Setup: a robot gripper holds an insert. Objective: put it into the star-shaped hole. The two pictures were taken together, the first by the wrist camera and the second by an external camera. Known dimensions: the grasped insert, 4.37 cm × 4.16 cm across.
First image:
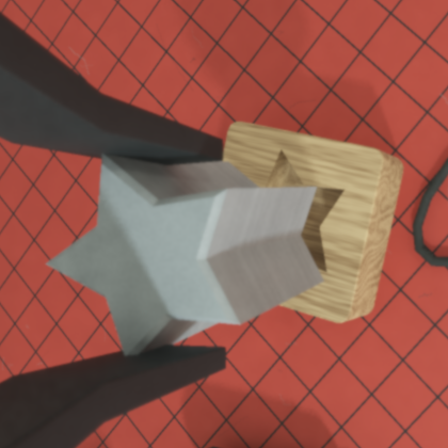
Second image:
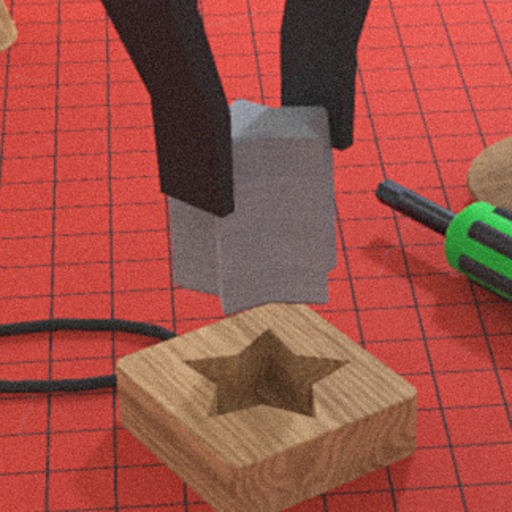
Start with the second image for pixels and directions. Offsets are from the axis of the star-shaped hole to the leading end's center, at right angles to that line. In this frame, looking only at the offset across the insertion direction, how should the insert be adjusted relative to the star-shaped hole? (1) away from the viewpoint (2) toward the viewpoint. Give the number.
2
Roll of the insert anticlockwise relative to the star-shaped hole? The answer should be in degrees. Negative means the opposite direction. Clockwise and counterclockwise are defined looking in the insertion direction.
15
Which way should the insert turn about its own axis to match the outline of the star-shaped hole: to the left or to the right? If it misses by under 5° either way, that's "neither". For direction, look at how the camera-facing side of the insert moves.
left
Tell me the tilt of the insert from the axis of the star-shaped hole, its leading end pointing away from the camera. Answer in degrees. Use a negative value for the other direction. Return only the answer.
-11
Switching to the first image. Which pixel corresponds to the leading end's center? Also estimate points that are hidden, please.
x=261, y=236
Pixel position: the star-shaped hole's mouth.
x=285, y=218
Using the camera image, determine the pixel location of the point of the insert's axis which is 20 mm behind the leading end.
x=220, y=245
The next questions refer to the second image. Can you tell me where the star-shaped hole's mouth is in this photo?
x=264, y=376
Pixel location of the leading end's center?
x=261, y=288
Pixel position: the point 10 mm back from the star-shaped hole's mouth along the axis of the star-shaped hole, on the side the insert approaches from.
x=264, y=344
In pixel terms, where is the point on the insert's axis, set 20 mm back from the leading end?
x=258, y=215
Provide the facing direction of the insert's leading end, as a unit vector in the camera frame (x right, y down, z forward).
[0.03, 0.95, 0.32]
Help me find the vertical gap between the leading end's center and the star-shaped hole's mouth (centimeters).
2.15 cm
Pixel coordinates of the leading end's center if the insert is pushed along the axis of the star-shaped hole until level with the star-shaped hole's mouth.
x=263, y=357
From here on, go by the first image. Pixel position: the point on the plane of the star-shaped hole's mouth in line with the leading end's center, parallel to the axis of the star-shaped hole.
x=302, y=237
